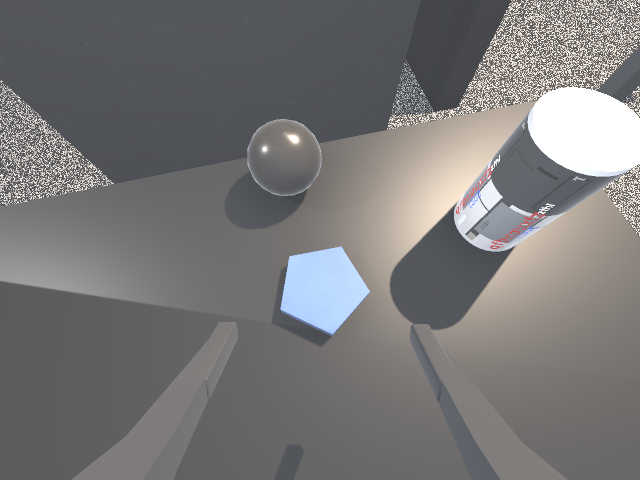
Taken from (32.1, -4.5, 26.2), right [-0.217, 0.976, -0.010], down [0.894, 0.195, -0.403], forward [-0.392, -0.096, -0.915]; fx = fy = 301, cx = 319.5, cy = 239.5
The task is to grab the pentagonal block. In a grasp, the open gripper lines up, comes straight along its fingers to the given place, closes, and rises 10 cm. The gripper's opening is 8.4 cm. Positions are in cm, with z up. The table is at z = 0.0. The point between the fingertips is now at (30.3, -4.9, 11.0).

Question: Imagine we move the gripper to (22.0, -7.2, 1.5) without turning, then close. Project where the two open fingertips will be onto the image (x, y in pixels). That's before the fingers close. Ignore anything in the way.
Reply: (270, 244) and (365, 245)

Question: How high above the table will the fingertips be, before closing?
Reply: 1.5 cm

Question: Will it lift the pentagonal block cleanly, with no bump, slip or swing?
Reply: No.

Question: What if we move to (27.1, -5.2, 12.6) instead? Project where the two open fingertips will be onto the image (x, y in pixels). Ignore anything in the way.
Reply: (244, 259) and (419, 260)

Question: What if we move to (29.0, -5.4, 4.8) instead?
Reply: (260, 320) and (380, 322)

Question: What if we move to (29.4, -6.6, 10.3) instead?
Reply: (216, 308) and (376, 309)

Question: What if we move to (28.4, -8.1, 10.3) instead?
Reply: (195, 282) and (350, 284)

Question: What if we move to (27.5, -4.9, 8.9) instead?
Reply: (262, 287) and (405, 288)

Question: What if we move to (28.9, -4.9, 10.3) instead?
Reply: (249, 304) and (408, 306)

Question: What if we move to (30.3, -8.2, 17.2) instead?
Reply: (83, 280) and (354, 283)

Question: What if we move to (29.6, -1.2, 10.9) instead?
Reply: (314, 332) and (486, 334)
